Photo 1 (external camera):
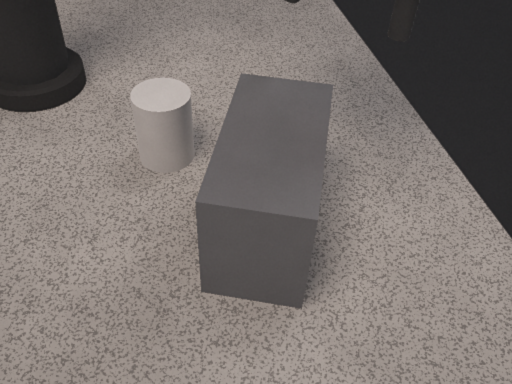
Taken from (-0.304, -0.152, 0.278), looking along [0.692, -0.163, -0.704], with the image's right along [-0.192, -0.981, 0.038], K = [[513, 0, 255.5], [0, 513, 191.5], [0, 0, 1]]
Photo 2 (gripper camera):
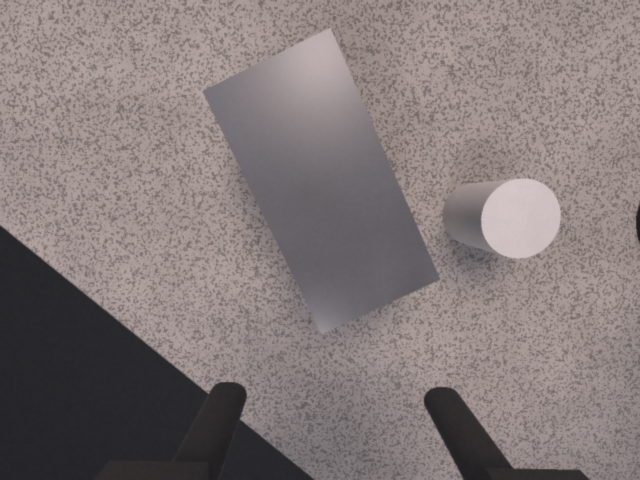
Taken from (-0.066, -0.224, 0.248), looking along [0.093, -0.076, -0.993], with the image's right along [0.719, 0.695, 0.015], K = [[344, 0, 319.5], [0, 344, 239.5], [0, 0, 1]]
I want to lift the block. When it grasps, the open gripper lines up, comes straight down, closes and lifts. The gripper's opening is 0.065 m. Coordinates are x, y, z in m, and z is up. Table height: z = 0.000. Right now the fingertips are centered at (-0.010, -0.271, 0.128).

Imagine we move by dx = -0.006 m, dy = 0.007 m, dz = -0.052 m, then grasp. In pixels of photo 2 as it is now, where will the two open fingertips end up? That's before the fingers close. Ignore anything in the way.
(267, 320) and (393, 324)

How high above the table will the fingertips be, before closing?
0.076 m

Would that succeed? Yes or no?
No

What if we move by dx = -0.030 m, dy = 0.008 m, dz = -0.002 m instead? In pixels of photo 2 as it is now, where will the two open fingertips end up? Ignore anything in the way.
(203, 322) and (380, 327)

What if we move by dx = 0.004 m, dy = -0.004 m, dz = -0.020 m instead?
(258, 379) and (409, 383)

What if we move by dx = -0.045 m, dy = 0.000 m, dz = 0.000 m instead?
(154, 311) and (335, 316)

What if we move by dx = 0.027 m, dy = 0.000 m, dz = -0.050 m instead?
(303, 372) and (427, 375)

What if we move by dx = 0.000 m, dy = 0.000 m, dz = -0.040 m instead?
(263, 347) and (397, 350)

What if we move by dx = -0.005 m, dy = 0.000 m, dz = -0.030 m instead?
(252, 349) and (394, 353)

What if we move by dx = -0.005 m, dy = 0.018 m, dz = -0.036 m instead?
(280, 318) and (418, 322)
